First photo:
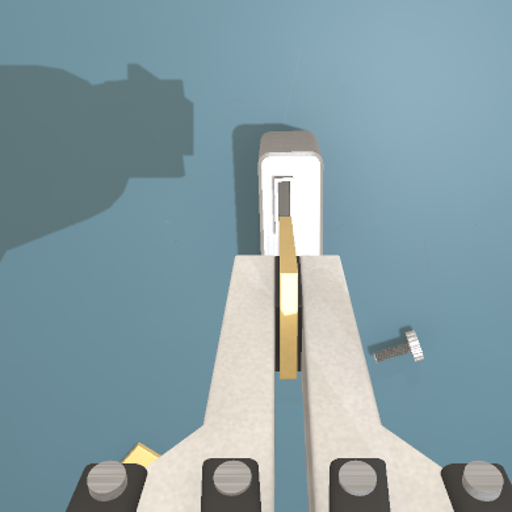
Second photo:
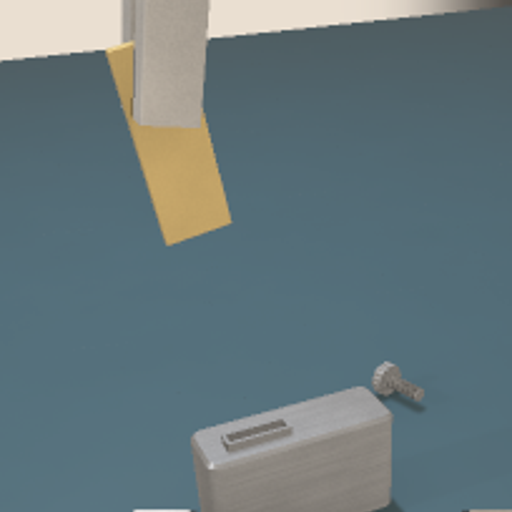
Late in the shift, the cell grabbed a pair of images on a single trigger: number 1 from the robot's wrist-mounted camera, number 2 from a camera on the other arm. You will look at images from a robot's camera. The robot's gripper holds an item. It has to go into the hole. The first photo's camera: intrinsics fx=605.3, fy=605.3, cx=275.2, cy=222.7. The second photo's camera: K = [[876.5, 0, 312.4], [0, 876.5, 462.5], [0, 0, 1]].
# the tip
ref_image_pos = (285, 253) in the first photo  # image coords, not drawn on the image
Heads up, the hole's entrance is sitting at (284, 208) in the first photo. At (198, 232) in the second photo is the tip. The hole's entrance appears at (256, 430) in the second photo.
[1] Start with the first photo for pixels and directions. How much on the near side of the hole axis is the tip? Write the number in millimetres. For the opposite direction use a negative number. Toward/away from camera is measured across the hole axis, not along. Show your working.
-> The first photo: tip at (285, 253), hole at (284, 208)
The second photo: tip at (198, 232), hole at (256, 430)
Let g be the gap along the axis, d the offset away from the first photo's camera, and s the offset to the right in the first photo
s ≈ -0.3 mm
In the first photo it looks 11.8 mm out along the axis: 0.32 g + 0.95 d = 11.8
In the second photo it looks 57.5 mm out along the axis: 0.83 g + 0.19 d + 0.53 s = 57.5
Solving: g = 72.2 mm, d = -11.9 mm
Answer: 11.9
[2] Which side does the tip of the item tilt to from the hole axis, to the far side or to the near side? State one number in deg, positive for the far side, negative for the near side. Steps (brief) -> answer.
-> Tip at (285, 253)
50 mm back along its center line: (288, 322)
If it were straight, that would be at (289, 361)
The difference has a component of 37.1 px to the near side
At about 4.86 px/mm, that's 37.1 / 4.86 = 7.6 mm
Its rear end leans asin(7.6 / 50) = 9° that way, so its tip points to the far side
Answer: 9
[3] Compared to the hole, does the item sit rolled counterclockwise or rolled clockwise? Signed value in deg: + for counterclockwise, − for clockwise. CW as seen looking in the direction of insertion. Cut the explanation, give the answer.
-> -1
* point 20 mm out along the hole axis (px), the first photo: (285, 226)
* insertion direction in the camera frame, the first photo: [0.00, -0.34, 0.94]
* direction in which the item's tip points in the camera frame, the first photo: [0.00, -0.20, 0.98]
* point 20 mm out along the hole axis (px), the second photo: (251, 379)
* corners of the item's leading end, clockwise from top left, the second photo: (164, 242), (228, 219), (231, 223), (167, 246)
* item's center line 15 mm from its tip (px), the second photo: (184, 182)
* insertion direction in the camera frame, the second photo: [0.04, 0.80, 0.60]
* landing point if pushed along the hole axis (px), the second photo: (223, 440)
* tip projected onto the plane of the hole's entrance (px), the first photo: (282, 177)
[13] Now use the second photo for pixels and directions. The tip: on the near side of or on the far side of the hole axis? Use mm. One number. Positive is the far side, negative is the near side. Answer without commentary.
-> -4.1
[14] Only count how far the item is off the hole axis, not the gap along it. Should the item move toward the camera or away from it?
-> away
